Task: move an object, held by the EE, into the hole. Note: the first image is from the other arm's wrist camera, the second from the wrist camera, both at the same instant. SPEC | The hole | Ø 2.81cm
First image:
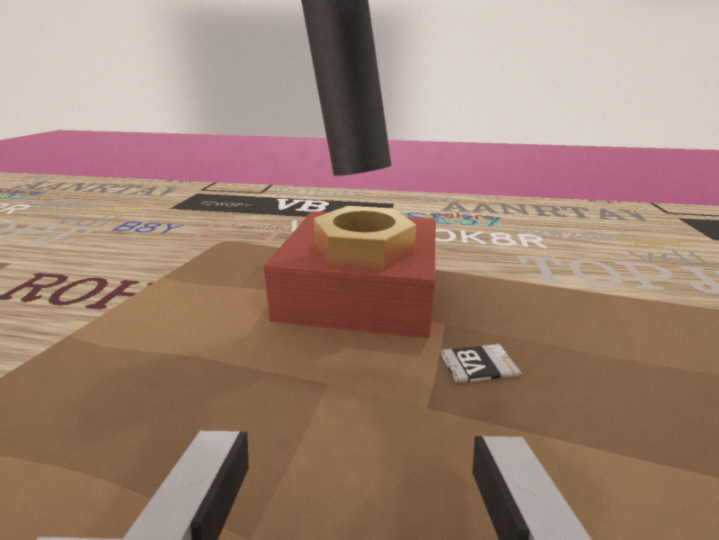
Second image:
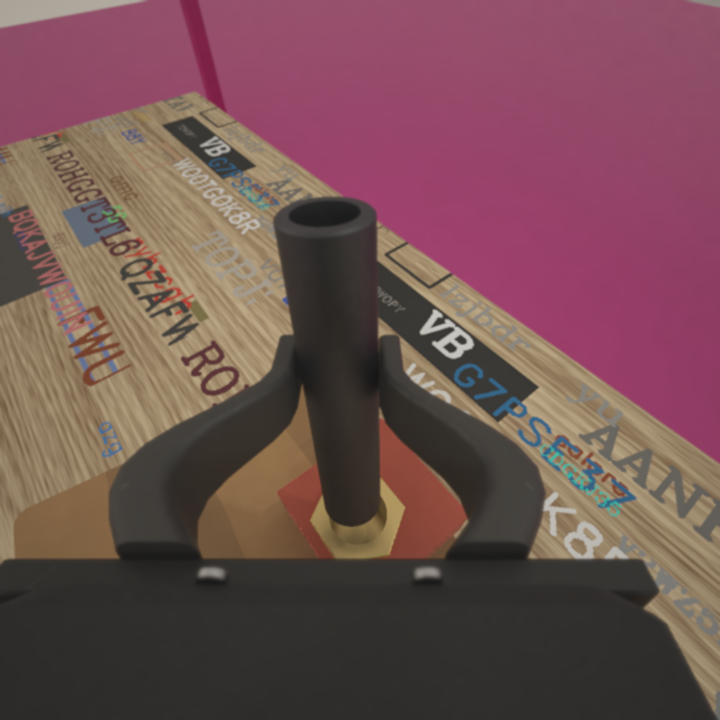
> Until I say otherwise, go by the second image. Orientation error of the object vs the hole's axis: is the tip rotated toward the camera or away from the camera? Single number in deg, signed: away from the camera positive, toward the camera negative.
-13
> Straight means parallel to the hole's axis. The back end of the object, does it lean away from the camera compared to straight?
Yes
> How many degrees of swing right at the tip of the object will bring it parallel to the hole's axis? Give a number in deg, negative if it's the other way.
0
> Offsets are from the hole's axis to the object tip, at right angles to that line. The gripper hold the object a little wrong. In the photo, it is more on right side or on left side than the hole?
Left side
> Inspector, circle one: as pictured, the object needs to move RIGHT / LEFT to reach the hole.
Right
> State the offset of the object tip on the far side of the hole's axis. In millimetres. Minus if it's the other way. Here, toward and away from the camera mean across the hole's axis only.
-0.6
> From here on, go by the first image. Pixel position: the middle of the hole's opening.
[364, 220]
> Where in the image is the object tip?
[362, 170]
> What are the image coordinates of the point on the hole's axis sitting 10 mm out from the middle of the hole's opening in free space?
[364, 199]
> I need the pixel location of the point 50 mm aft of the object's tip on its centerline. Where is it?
[340, 36]
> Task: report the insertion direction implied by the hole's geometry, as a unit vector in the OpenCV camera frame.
[0.00, 0.89, 0.45]
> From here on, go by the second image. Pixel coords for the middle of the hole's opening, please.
[357, 513]
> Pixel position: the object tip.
[352, 499]
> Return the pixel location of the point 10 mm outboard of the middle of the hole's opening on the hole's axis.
[357, 507]
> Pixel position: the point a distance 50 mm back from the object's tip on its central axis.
[344, 423]
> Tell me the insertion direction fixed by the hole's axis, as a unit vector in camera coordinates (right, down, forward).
[0.01, 0.60, 0.80]
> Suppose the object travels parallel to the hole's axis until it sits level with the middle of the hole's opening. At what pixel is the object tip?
[353, 515]
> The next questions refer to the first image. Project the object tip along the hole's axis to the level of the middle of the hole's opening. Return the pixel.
[362, 222]
